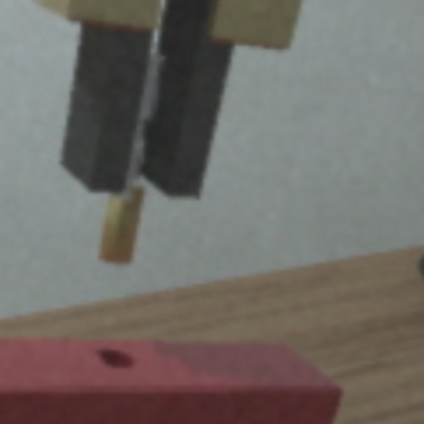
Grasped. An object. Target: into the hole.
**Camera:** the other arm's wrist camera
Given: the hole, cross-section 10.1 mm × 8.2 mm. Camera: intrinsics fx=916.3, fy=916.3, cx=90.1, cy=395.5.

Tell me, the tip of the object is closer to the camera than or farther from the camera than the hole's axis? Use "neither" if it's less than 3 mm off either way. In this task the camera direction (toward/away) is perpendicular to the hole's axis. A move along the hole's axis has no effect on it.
farther

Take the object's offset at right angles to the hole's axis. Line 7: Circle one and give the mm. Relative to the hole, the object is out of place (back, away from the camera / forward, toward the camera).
Back, away from the camera, 8.9 mm

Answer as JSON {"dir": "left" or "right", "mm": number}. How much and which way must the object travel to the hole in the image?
{"dir": "right", "mm": 4.5}

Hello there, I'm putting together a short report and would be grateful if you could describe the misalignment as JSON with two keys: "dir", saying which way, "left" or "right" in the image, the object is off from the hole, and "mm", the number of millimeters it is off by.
{"dir": "left", "mm": 4.5}

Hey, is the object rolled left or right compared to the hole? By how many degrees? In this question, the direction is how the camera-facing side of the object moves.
Unclear from this view: somewhere between 49° left and 9° left. A closer look or another angle would help.

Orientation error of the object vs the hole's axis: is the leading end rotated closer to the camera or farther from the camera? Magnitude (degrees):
closer, 4°
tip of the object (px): (111, 259)
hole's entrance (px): (113, 358)
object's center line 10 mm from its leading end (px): (119, 214)
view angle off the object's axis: 78°
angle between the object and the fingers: 8°
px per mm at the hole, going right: 4.5
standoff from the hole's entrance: 19.9 mm
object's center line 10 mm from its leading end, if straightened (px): (119, 215)
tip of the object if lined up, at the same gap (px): (129, 274)
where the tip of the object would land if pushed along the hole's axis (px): (96, 340)
